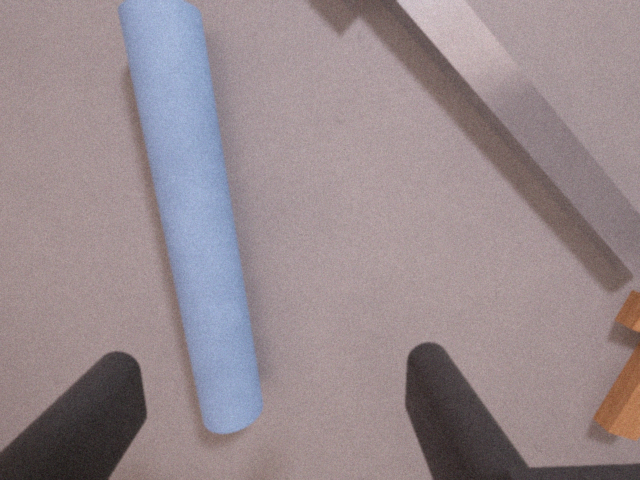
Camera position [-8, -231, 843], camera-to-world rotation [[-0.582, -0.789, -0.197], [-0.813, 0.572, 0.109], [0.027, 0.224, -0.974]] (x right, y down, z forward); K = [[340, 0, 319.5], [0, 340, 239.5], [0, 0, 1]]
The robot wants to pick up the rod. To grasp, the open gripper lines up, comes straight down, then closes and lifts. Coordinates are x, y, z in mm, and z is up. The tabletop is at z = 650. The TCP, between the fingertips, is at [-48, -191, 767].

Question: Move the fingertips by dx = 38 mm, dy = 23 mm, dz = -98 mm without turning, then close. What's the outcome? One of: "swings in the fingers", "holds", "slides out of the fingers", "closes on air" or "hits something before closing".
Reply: holds
